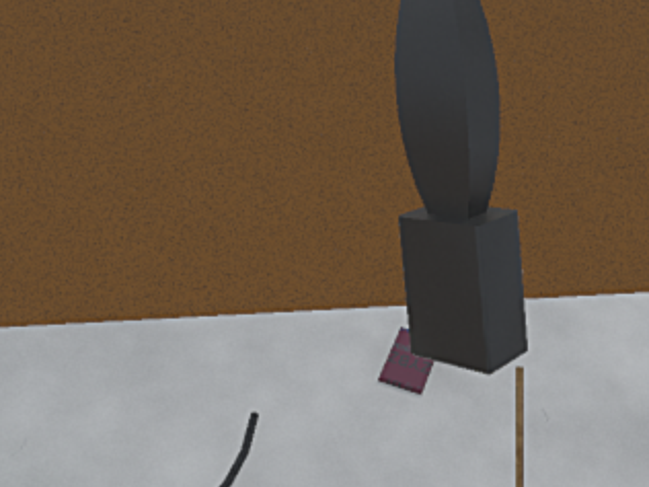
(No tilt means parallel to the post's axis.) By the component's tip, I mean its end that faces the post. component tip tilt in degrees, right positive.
4

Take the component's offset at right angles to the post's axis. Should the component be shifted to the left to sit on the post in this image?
No

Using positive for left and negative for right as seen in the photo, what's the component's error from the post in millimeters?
+5.6 mm

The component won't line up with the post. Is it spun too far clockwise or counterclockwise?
It's spun 54° too far counterclockwise.

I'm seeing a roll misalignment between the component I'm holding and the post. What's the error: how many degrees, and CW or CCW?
54° CCW

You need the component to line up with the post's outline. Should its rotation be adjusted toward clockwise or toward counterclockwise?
It should be adjusted toward clockwise.
